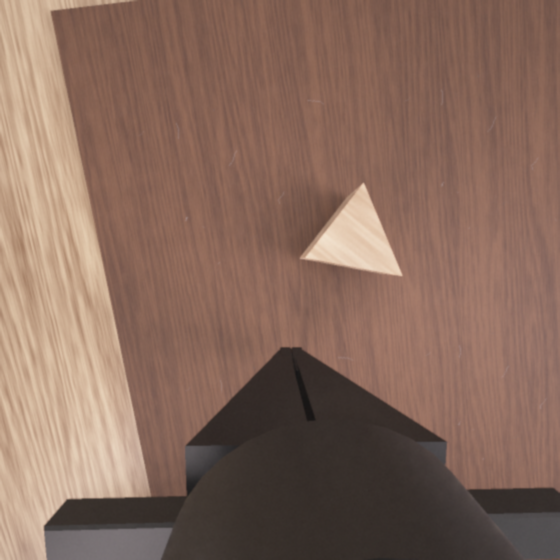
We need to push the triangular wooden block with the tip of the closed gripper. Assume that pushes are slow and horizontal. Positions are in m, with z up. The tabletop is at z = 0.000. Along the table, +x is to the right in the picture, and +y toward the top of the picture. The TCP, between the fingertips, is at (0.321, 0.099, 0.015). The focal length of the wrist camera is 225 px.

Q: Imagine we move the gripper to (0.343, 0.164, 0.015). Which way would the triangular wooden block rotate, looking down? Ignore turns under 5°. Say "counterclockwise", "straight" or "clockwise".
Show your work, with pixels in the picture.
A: The push goes from (290, 360) to (329, 247).
In the picture, it goes mostly up.
The center of mass is at (349, 241).
The push's line passes left of the center of mass.
Pushing up, left of the center of mass, turns it clockwise.
Answer: clockwise
